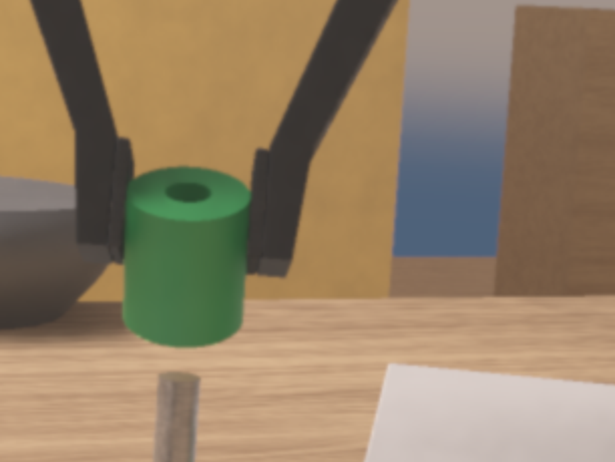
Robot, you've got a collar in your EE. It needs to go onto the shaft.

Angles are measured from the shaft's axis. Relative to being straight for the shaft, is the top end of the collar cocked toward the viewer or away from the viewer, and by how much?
Toward the viewer, 19°

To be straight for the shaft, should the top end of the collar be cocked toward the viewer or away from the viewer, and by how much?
Away from the viewer, 19°

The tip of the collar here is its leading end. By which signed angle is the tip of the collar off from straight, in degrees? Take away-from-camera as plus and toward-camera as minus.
+19°

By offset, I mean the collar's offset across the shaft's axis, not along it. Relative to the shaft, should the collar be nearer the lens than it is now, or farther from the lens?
Nearer
